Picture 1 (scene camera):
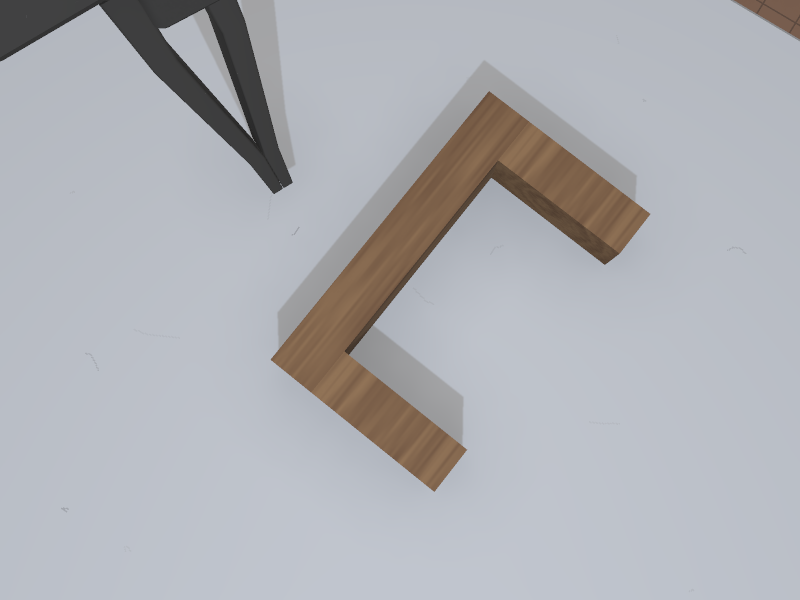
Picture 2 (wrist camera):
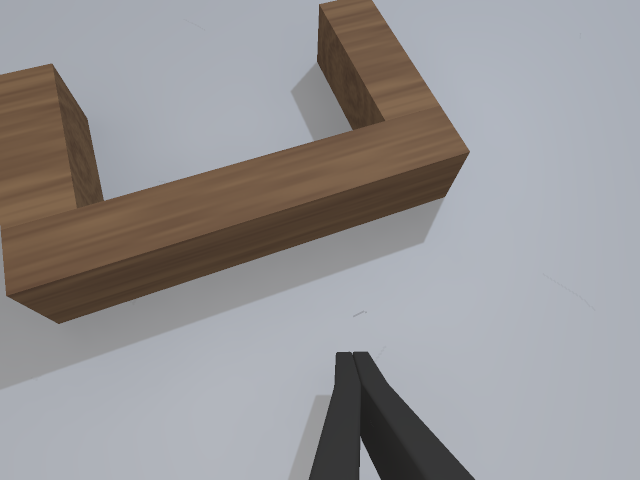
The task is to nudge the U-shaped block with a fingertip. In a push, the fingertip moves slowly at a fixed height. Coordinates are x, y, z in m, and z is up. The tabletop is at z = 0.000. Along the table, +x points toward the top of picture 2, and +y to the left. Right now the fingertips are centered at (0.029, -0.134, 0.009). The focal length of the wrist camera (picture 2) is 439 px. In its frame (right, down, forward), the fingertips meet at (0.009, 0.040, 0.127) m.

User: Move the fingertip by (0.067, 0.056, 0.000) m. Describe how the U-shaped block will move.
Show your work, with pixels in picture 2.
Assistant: The push goes from (352, 377) to (188, 179).
In picture 2, it goes mostly up.
The center of mass is at (239, 165). Projected to the push's height, it's at (240, 173).
The push's line passes left of the center of mass.
Pushing up, left of the center of mass, turns it clockwise.
Answer: It slides, and turns clockwise by about 25° (seen from above).
